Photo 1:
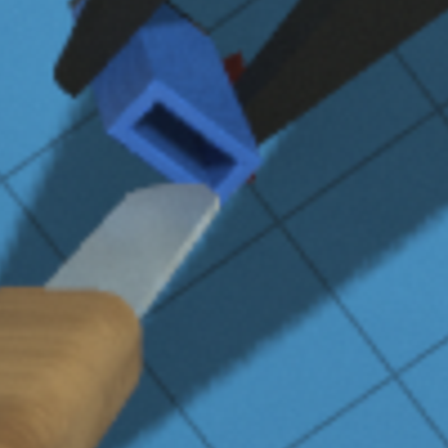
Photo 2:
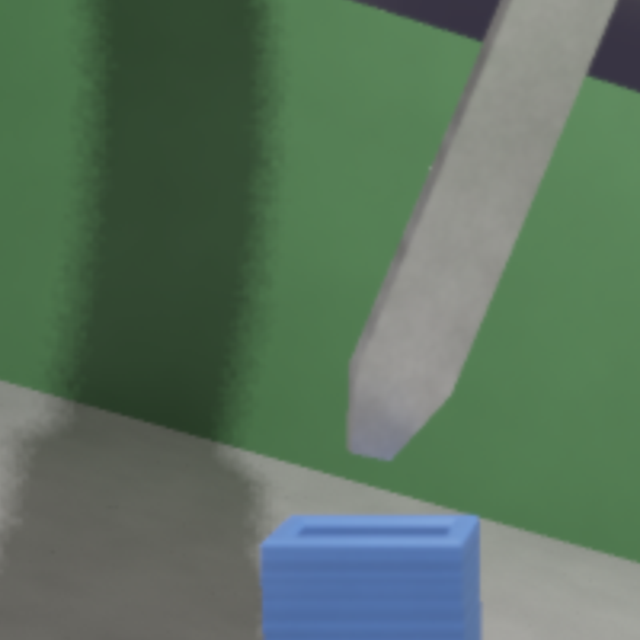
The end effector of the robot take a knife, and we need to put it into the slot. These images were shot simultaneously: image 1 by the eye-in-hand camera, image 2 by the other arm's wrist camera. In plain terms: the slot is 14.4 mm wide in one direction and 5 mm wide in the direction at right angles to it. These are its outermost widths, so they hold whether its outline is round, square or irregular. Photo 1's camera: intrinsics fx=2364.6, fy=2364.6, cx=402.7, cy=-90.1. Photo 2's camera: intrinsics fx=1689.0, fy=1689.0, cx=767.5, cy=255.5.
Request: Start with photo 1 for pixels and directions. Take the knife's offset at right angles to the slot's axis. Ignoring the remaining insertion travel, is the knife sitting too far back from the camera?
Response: Yes.

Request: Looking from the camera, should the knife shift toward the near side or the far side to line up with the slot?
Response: Near side

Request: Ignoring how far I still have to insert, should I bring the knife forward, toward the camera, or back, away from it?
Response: I should bring it forward.

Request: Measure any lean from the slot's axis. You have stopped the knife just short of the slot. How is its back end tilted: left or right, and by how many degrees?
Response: Left, 14°

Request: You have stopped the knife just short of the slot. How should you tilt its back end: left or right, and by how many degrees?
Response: Right, 14°

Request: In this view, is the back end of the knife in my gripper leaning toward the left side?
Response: Yes

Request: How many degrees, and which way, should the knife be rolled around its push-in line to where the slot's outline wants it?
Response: 42° clockwise.

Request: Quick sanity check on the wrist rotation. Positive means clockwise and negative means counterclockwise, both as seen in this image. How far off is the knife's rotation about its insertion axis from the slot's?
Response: -42°

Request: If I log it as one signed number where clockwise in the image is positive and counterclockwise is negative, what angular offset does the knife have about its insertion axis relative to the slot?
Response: -42°

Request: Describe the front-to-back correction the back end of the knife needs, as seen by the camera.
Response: Leaning away from the camera

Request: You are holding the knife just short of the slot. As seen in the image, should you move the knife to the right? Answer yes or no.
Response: Yes
